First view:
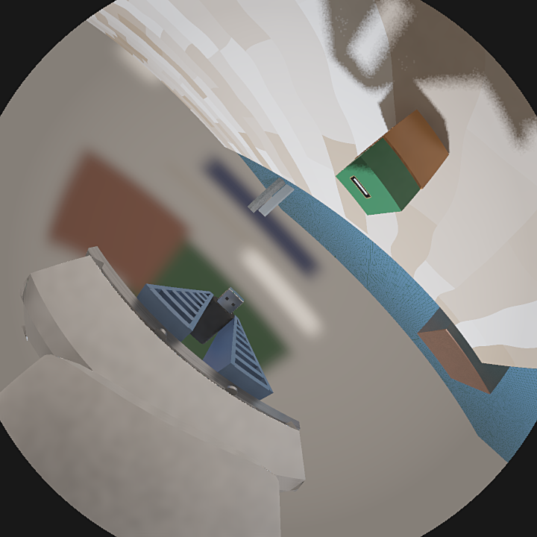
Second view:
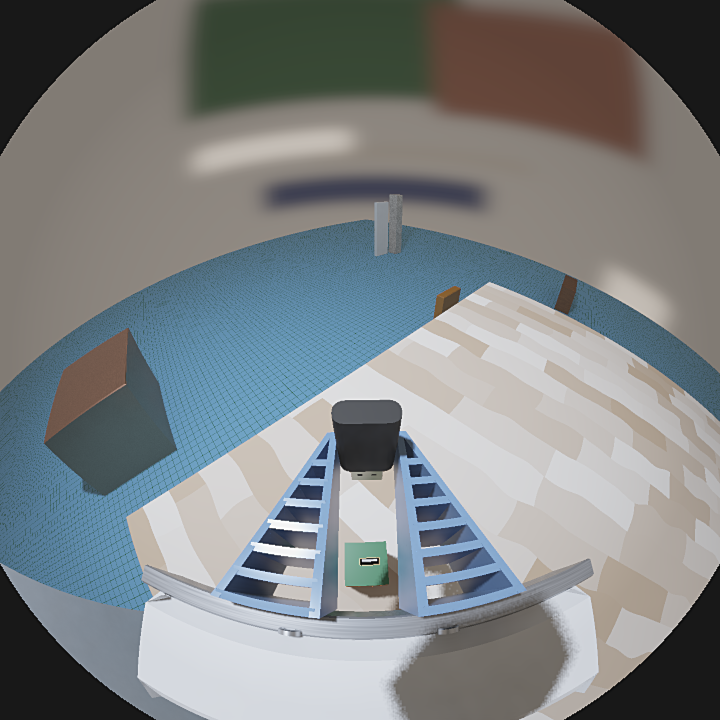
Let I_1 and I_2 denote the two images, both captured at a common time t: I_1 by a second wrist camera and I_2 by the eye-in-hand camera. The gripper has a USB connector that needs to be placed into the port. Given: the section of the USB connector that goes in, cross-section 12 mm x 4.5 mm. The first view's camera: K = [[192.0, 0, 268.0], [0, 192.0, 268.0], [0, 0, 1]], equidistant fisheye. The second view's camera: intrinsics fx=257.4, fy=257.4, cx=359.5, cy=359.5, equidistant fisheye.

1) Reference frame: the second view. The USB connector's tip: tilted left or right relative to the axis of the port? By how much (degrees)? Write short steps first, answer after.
Tip at (366, 475)
30 mm back along its center line: (366, 436)
If it were straight, that would be at (366, 434)
The difference has a component of 0.1 px right
At about 3.32 px/mm, that's 0.1 / 3.32 = 0.0 mm
Its back end leans asin(0.0 / 30) = 0° that way
Final answer: 0 deg
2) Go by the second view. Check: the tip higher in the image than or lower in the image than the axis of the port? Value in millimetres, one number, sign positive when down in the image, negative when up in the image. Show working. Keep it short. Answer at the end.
Tip at (366, 475), port at (369, 561)
Gap along the axis ≈ 86.3 mm
Pushed straight in, it lands at (366, 525)
Its miss has a component of 36.1 px up in the image
Scale that way ≈ 1.38 px/mm
Offset = 36.1 / 1.38 = 26.2 mm
Final answer: -26.2
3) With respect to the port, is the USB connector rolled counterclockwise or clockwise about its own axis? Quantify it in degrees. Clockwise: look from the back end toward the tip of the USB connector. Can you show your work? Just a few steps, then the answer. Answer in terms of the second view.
Across its tip, its midline runs from (351, 475) to (382, 474)
Matched to the port, that would run from (351, 475) to (381, 474)
So it's rolled about 2° clockwise
Final answer: Clockwise, 2 deg
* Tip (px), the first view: (237, 294)
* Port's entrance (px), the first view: (360, 187)
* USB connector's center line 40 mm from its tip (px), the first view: (197, 331)
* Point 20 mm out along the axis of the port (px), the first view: (332, 213)
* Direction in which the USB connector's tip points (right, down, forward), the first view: [0.73, -0.68, -0.11]
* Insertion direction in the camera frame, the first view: [0.73, -0.67, -0.14]
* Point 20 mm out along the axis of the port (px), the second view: (370, 558)
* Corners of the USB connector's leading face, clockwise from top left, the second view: (351, 470), (381, 469), (382, 480), (351, 480)
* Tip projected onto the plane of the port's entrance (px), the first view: (342, 197)
